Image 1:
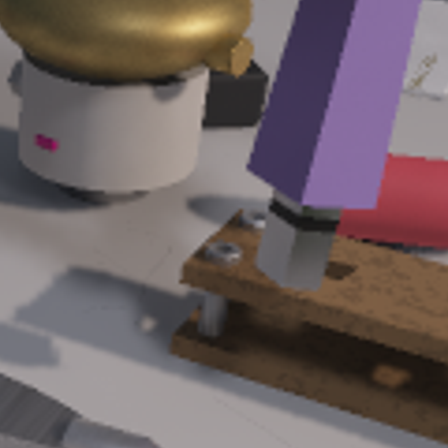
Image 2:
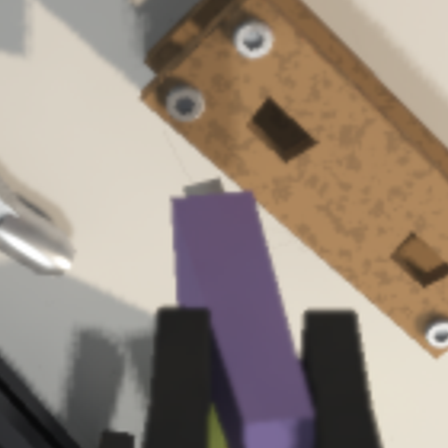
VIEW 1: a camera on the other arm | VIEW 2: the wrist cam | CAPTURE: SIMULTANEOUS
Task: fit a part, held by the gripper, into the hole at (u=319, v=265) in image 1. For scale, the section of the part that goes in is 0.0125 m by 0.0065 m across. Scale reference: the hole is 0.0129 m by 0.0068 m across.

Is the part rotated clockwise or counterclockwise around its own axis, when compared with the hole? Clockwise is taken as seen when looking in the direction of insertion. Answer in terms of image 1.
Clockwise
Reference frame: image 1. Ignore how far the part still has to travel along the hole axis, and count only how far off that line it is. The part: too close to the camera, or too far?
Too close
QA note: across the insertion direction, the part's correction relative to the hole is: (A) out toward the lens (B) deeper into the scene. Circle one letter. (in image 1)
B
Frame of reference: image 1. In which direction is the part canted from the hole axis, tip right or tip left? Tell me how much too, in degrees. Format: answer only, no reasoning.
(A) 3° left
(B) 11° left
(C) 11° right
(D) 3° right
A
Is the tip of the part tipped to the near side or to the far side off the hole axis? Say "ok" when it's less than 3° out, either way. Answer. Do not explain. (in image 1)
Near side
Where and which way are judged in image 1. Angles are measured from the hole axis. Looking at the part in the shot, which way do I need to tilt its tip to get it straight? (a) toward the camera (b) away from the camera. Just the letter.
b
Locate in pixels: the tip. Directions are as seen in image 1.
(284, 277)
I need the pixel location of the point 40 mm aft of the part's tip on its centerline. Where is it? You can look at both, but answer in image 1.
(350, 32)
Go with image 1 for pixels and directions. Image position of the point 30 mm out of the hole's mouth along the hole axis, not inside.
(354, 105)
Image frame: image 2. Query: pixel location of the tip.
(202, 210)
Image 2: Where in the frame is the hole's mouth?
(280, 132)
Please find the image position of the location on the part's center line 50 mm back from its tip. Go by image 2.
(247, 355)
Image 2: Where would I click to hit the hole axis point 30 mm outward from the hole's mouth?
(288, 222)
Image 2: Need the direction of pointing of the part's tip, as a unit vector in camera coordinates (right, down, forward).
[-0.14, -0.49, 0.86]
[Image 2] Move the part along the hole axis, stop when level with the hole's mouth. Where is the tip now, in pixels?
(202, 194)
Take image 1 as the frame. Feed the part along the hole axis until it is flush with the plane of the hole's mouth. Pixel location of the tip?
(278, 305)
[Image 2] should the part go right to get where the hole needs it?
yes
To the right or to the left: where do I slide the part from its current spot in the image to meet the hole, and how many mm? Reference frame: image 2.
To the right, 14.0 mm
